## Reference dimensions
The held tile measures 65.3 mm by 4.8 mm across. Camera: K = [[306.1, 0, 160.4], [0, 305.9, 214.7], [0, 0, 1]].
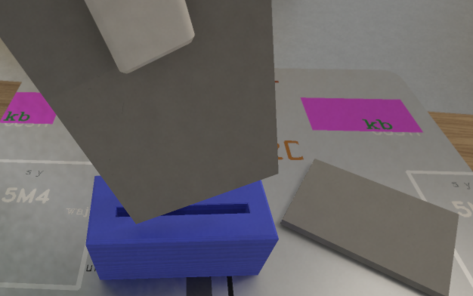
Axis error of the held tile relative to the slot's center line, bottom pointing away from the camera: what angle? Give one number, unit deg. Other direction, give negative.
3

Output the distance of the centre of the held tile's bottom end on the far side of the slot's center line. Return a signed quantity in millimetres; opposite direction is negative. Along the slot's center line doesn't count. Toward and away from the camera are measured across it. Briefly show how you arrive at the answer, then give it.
Bottom at [203, 196], slot at [182, 209]
Gap along the axis ≈ 16.8 mm
Pushed straight in, it lands at [199, 218]
Its miss has a component of 6.4 px towards the camera
Scale that way ≈ 1.63 px/mm
Offset = 6.4 / 1.63 = 3.9 mm
Final answer: -3.9

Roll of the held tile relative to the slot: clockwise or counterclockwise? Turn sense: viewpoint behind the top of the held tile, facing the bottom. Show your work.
Across its bottom, its midline runs from [135, 220] to [276, 170]
Matched to the slot, that would run from [135, 212] to [280, 178]
So it's rolled about 9° counterclockwise
Final answer: Counterclockwise

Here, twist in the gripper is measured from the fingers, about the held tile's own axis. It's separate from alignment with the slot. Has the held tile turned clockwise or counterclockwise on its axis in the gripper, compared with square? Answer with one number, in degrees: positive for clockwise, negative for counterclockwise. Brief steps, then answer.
Across its bottom, its midline runs from [135, 220] to [276, 170]
Square in the fingers, that would run from [135, 220] to [276, 169]
So it's rolled about 0°
Final answer: 0

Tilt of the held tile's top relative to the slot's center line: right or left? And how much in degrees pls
Left, 18°

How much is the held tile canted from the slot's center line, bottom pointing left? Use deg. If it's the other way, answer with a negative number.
-18

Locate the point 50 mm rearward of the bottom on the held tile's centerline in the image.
[169, 101]

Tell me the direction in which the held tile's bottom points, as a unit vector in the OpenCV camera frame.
[0.32, 0.55, 0.77]

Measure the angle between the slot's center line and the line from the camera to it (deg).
37°

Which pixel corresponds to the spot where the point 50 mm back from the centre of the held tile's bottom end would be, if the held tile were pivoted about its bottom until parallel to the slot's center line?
[220, 93]
